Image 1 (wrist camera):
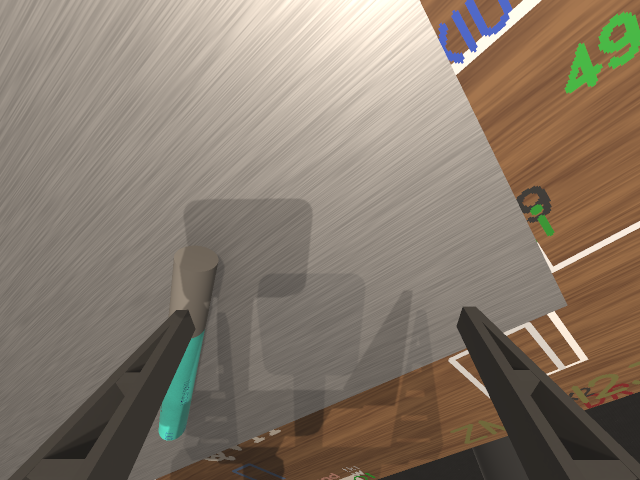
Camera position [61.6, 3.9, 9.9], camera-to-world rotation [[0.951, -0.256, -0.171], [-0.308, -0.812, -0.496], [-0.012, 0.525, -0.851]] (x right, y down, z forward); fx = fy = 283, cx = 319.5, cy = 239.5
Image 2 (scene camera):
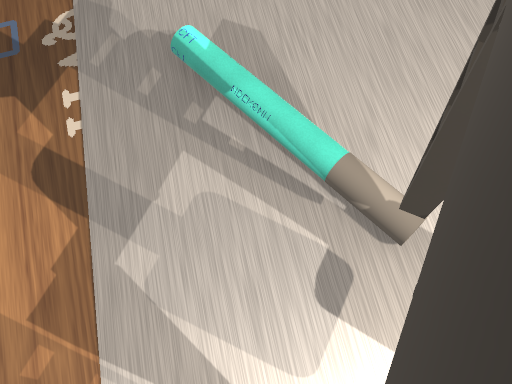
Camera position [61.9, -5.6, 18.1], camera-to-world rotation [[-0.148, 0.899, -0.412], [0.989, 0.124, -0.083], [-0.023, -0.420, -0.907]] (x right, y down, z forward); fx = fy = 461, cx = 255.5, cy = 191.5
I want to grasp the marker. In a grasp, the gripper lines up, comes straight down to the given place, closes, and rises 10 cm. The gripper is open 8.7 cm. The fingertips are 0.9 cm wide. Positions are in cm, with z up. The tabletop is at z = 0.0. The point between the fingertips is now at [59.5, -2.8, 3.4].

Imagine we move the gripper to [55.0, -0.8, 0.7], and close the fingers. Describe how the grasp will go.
It's held firmly, and lifts cleanly.

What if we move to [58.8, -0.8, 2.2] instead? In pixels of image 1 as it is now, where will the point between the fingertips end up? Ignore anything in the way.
[285, 254]

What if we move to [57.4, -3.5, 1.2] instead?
[280, 301]

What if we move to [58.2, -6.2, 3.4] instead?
[320, 383]

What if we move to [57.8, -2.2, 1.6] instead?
[277, 281]
